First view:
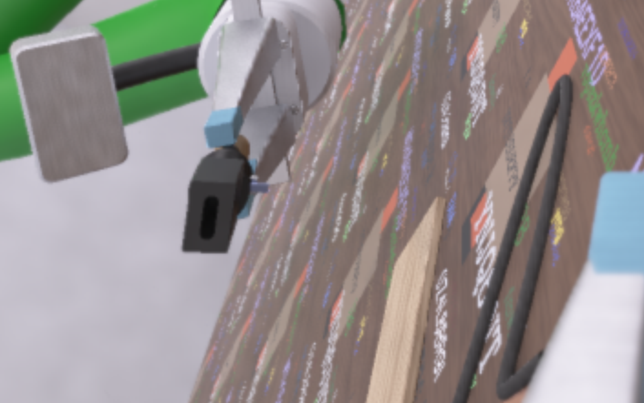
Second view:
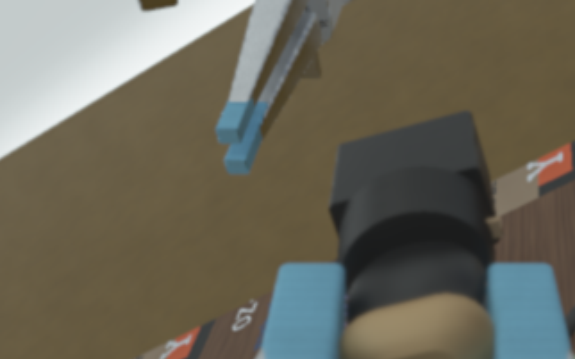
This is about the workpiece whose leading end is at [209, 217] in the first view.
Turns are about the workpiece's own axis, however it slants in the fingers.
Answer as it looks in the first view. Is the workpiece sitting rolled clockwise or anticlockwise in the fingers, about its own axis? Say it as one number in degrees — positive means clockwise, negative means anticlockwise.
16
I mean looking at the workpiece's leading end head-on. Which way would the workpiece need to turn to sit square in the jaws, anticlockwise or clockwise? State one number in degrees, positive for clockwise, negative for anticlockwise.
-16
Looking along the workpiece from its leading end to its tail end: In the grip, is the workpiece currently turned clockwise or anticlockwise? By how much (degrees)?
clockwise, 16 degrees
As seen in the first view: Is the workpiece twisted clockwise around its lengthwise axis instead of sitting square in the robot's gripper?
yes
